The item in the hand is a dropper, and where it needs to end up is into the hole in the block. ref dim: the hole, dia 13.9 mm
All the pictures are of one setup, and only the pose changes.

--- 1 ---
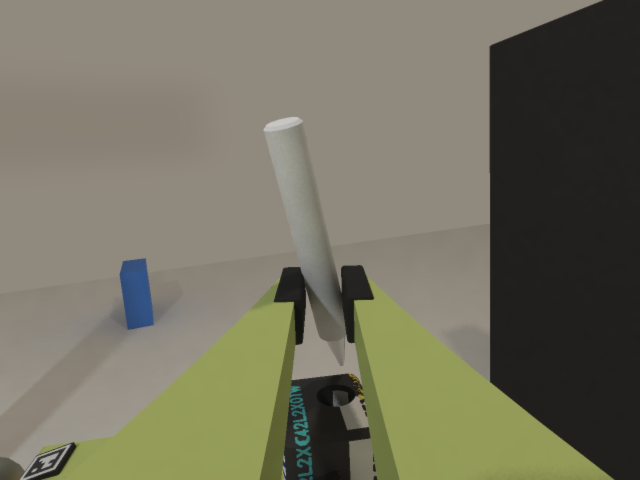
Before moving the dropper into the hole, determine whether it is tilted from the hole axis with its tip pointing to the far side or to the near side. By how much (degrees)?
16° to the far side
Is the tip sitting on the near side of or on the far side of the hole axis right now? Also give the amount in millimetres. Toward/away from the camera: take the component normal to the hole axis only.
14 mm to the far side

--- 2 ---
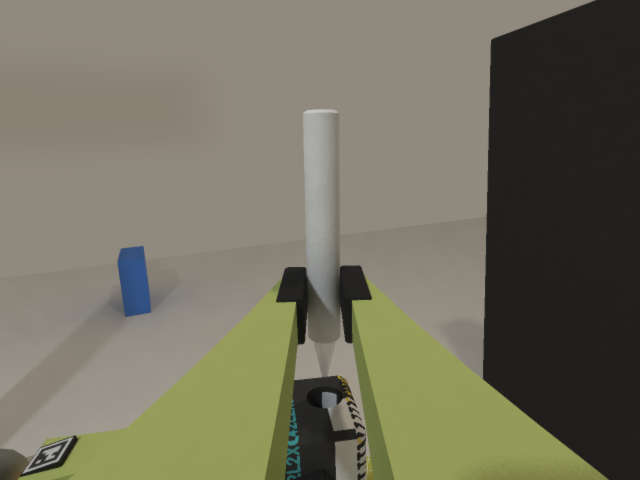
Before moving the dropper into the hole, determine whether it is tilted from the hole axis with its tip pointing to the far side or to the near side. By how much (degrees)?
0°
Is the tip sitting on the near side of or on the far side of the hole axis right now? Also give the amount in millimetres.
2 mm to the near side
